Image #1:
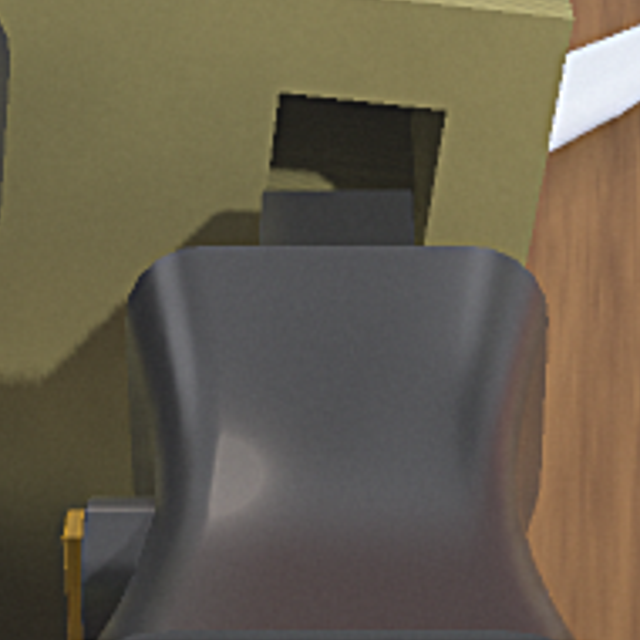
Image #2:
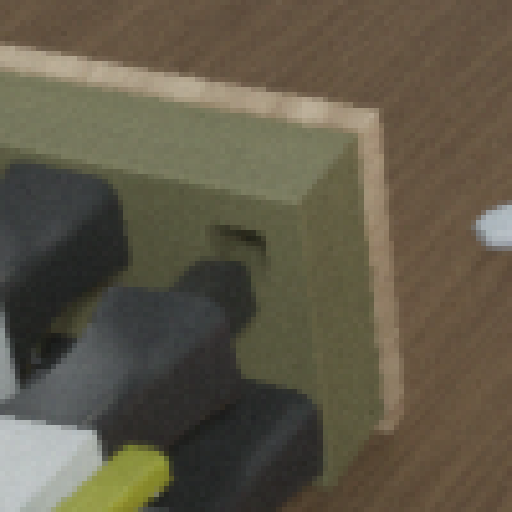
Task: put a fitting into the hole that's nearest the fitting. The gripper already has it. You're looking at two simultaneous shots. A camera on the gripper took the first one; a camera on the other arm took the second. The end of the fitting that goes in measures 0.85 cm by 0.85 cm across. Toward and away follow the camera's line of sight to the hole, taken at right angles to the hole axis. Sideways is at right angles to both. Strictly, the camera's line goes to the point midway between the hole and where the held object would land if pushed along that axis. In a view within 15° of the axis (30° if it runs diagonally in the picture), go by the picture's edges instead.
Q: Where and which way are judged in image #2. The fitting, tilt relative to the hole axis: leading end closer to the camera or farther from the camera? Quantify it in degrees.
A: farther, 1.1°
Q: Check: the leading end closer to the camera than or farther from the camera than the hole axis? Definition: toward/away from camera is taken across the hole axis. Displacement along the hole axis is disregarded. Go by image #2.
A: farther
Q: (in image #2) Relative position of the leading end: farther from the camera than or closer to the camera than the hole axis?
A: farther
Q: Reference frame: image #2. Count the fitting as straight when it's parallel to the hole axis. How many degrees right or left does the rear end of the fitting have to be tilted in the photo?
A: 2.2° right.
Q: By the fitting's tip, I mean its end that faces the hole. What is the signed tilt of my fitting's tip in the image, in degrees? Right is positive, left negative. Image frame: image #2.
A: 2.2°
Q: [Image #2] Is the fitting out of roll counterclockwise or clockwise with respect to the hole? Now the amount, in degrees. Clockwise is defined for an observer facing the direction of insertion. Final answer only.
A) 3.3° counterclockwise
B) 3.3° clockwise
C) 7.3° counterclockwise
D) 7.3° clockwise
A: C
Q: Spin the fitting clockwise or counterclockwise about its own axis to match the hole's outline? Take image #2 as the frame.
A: clockwise
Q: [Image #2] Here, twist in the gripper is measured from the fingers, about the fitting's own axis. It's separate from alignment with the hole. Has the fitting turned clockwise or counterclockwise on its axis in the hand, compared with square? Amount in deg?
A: 0.0°
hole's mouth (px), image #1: (352, 174)
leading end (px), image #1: (336, 252)
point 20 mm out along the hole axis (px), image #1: (359, 363)
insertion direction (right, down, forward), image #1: [-0.01, -0.50, 0.86]
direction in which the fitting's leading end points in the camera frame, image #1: [0.00, -0.47, 0.89]
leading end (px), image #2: (229, 283)
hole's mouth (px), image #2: (239, 254)
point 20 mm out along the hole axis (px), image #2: (173, 330)
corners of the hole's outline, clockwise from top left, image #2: (207, 221), (264, 233), (271, 286), (215, 273)
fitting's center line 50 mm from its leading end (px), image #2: (39, 483)
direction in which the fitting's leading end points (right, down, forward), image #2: [0.44, -0.49, 0.75]
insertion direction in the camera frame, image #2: [0.42, -0.53, 0.74]
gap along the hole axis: 3.1 mm
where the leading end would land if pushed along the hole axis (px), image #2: (239, 272)
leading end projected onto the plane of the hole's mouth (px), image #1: (336, 225)
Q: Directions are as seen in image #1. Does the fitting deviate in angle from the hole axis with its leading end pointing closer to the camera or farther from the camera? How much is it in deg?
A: farther, 2.4°
